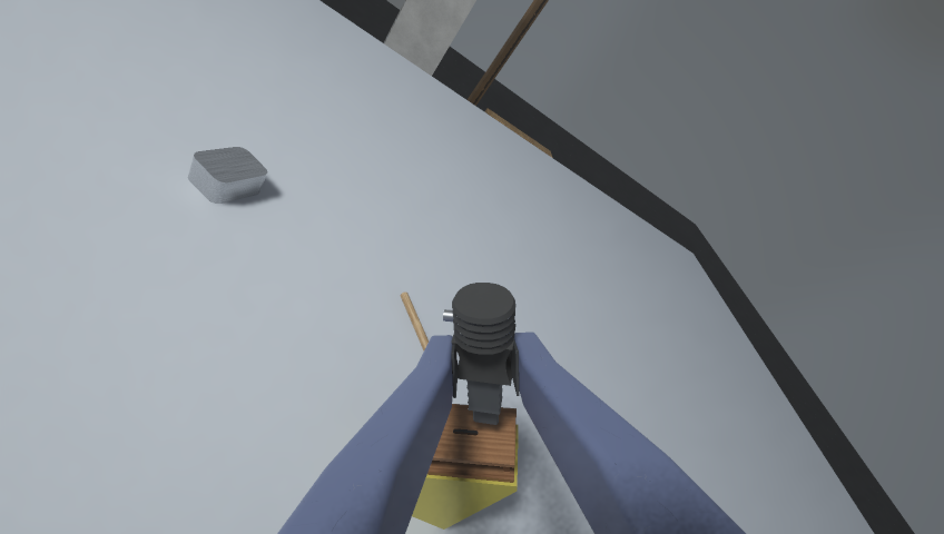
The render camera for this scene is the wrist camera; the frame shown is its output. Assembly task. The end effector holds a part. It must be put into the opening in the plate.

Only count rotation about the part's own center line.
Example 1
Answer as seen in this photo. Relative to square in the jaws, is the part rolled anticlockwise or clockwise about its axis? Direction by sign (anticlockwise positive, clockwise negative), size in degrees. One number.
-11.7
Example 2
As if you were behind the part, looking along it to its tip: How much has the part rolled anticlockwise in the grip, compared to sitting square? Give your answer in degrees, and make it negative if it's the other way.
-11.7
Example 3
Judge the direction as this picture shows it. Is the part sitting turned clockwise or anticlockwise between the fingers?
clockwise
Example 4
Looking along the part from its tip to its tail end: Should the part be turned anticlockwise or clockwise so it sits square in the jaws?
clockwise
